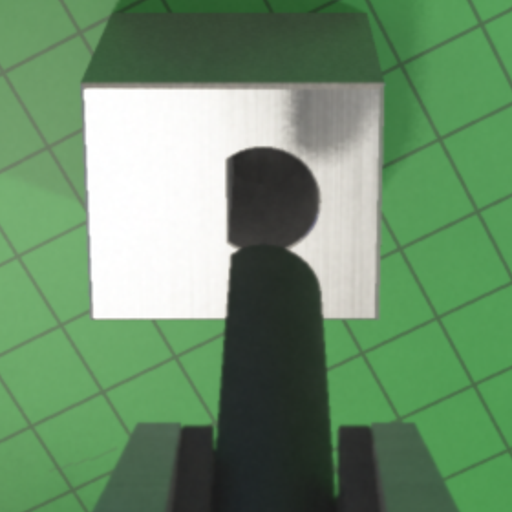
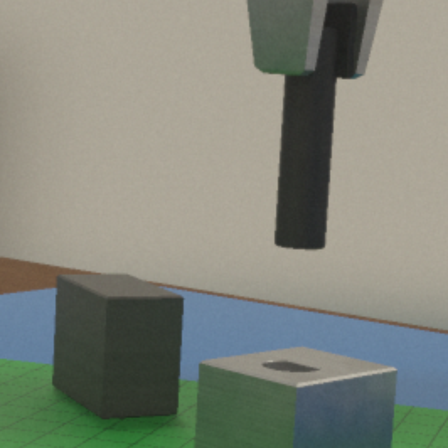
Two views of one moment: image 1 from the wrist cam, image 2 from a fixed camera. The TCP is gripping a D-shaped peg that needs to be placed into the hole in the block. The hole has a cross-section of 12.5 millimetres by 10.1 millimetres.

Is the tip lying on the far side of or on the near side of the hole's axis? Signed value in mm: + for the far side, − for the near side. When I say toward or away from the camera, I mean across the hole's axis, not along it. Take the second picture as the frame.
-1

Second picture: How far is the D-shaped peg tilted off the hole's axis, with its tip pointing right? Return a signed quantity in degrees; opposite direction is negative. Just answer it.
0

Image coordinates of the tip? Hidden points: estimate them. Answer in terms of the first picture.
[263, 296]

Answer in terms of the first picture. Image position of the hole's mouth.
[262, 201]

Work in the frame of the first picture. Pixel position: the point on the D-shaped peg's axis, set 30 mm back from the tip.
[260, 466]

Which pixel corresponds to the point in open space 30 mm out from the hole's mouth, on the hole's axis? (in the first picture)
[260, 319]

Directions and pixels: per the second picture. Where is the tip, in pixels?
[299, 246]

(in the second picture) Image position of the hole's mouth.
[291, 365]

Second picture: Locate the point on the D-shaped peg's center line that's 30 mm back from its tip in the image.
[309, 104]

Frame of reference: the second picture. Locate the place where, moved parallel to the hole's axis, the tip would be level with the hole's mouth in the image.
[291, 366]

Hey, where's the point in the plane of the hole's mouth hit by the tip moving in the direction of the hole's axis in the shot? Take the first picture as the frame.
[265, 197]
